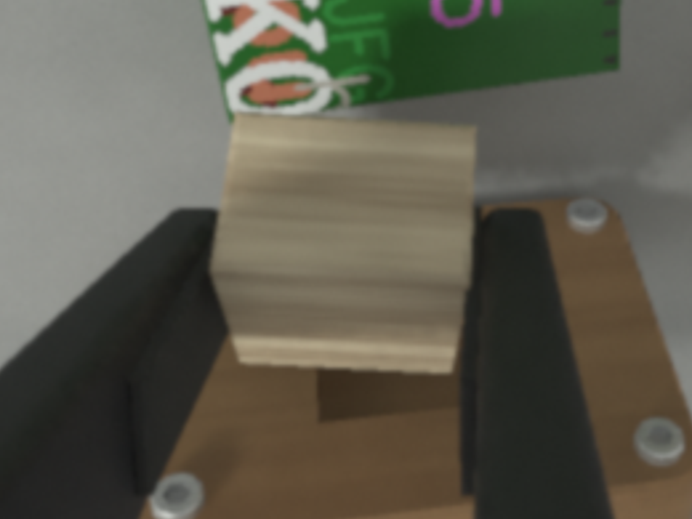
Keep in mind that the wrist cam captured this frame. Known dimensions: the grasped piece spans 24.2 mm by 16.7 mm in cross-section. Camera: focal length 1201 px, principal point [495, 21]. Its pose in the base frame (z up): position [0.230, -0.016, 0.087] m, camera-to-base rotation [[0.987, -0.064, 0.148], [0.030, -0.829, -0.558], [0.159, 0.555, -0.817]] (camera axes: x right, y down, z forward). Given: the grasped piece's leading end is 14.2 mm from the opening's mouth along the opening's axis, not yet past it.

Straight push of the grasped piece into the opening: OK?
No. Swing the grasped piece's tail end 24.8 degrees away from the camera, pivoting on its leading end. Twist it 9.1 degrees counterclockwise, as seen from its tail end. Move the grasped piece 7 mm right and 3 mm away from the camera. Then slide it straight in.

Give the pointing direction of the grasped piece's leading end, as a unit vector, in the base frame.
[0.00, -0.91, -0.42]

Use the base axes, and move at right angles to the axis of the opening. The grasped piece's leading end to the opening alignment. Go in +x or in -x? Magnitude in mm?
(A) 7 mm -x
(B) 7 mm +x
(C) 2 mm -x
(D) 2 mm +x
B

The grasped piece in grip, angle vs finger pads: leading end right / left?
left

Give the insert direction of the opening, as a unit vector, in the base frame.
[0.00, -1.00, 0.00]

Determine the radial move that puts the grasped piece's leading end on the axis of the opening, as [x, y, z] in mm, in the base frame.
[7.5, 0.0, -2.6]

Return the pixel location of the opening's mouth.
[413, 355]

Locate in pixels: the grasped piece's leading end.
[352, 299]

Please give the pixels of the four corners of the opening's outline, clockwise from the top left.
[313, 314], [498, 296], [521, 400], [318, 423]

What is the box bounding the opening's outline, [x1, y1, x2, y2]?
[313, 296, 521, 423]

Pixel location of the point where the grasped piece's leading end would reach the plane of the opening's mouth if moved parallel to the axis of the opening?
[356, 378]

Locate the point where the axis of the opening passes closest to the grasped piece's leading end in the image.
[412, 277]
